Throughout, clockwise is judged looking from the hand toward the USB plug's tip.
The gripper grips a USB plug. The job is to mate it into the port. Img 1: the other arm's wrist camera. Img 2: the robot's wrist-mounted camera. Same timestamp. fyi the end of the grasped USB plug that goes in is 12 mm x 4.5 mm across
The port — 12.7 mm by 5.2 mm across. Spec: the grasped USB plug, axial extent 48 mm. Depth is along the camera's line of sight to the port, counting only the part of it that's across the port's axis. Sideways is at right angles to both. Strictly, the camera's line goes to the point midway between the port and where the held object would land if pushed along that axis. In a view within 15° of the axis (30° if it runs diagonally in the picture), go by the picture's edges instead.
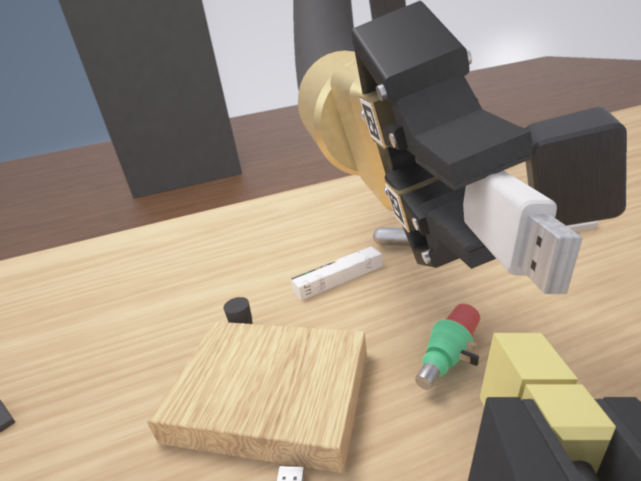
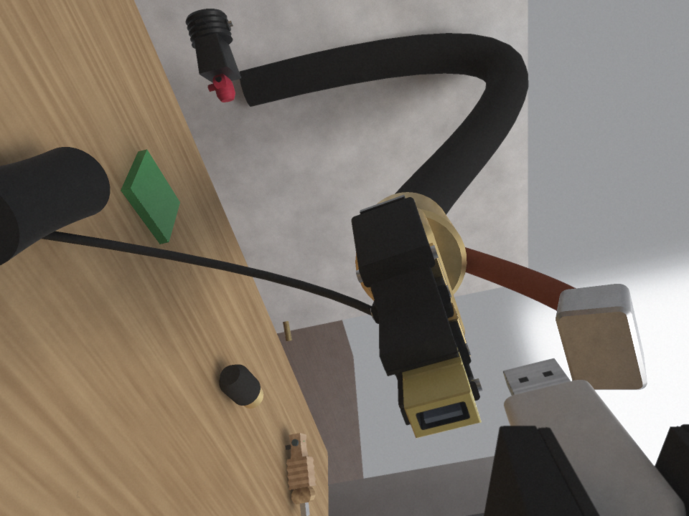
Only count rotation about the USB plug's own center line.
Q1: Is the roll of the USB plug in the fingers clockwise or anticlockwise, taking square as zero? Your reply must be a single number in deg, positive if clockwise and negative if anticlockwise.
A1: -19

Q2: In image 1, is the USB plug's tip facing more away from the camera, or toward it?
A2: Toward

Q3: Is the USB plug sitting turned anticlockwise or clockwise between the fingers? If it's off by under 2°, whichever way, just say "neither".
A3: Anticlockwise
